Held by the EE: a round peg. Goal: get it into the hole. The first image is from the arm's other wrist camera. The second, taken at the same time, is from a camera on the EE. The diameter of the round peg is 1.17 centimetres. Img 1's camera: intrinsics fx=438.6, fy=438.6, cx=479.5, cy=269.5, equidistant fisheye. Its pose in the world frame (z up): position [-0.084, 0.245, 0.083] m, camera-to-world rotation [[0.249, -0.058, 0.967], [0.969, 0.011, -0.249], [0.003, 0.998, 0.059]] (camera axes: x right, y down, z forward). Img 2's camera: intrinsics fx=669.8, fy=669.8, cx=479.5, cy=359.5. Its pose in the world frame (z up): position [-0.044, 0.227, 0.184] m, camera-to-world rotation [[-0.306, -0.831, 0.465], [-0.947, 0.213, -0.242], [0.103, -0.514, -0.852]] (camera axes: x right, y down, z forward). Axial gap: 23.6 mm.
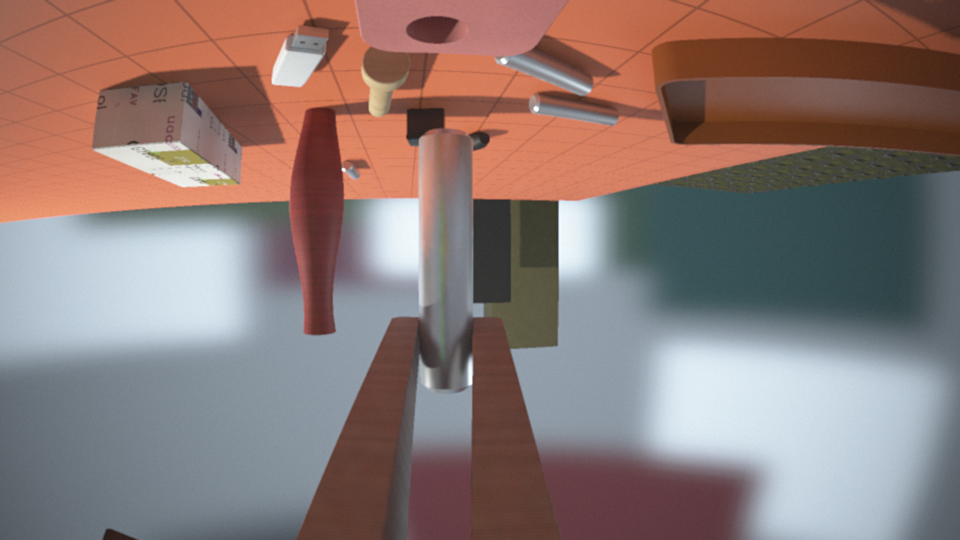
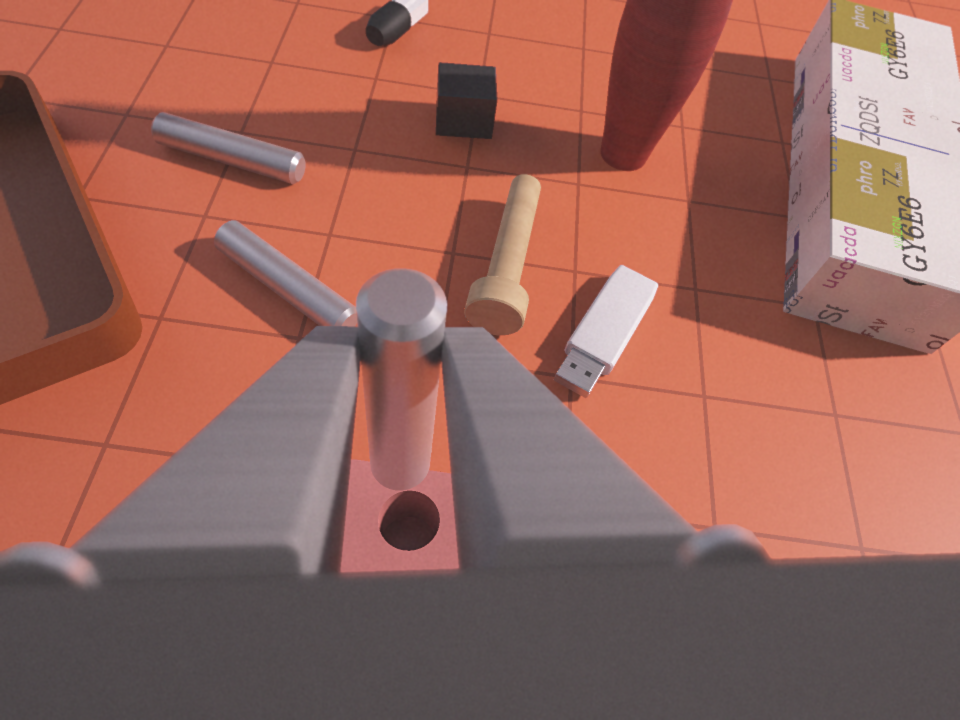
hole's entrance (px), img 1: (437, 30)
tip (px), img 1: (446, 133)
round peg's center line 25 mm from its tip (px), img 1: (445, 247)
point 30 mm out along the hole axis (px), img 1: (434, 159)
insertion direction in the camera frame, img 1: [0.00, -1.00, -0.06]
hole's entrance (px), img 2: (409, 520)
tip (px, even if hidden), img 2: (400, 465)
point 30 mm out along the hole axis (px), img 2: (411, 470)
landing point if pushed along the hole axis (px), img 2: (400, 504)
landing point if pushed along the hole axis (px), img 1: (447, 37)
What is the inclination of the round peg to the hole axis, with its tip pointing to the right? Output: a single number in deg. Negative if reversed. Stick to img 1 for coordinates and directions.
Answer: 0
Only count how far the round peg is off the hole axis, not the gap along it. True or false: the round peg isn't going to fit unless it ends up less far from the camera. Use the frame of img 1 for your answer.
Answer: True
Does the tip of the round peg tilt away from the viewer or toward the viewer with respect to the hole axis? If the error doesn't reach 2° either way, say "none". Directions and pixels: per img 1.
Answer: none
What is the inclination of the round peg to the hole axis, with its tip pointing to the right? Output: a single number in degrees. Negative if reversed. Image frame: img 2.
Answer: 0
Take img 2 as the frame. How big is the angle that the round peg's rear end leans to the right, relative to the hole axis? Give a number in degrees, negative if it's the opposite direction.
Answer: 0
